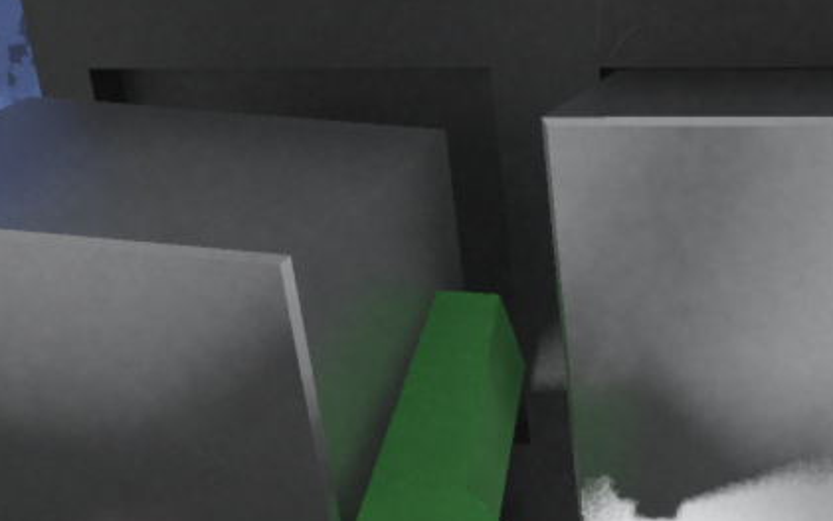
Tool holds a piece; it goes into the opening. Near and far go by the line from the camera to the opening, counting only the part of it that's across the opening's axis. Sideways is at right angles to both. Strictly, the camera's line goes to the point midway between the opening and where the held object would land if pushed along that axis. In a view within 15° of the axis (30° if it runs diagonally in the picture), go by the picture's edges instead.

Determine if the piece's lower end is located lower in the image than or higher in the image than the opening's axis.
Lower

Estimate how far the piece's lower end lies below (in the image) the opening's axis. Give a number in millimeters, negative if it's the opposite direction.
1

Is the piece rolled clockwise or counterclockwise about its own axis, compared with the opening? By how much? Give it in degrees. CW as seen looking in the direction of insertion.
Clockwise, 4°

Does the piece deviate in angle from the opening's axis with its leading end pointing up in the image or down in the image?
Up

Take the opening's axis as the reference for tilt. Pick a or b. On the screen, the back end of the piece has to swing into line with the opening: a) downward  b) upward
b

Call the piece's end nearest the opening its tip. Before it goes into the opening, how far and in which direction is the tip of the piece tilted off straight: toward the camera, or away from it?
7° toward the camera

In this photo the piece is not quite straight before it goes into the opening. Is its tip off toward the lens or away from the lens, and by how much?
Toward the lens, 7°
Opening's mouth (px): (318, 264)
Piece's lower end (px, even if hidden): (276, 302)
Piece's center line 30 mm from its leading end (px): (95, 456)
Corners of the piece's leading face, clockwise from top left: (41, 100), (442, 133), (484, 481), (135, 445)
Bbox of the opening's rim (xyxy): [88, 67, 530, 444]
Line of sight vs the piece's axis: 41°
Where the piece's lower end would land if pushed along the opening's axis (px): (320, 273)
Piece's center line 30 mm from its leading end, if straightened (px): (104, 414)
